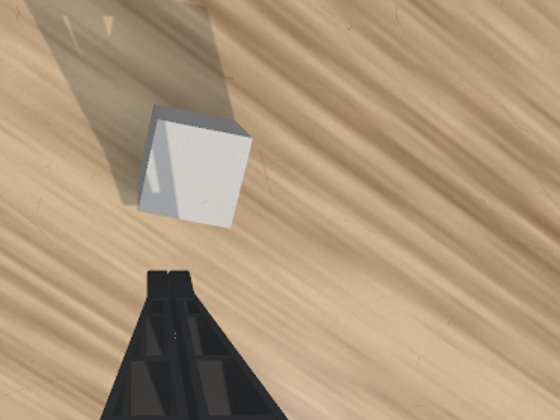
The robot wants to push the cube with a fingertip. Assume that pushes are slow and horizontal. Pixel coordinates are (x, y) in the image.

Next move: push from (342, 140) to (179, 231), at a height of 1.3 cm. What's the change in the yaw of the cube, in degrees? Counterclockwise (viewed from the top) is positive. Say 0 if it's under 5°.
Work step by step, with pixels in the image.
In the image, it goes mostly left.
The center of mass is at (189, 162).
The push's line passes below the center of mass.
Pushing left, below the center of mass, turns it clockwise.
Answer: -41
